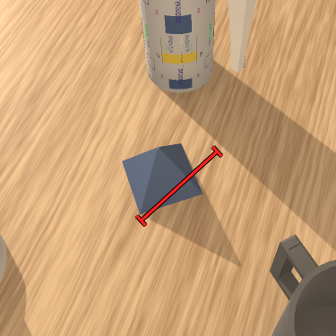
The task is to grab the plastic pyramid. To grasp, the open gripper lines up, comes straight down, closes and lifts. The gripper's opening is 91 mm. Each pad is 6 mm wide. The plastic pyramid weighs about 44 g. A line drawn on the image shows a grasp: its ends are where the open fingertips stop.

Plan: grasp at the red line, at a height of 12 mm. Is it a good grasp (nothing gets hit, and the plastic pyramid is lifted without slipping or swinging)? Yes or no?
No
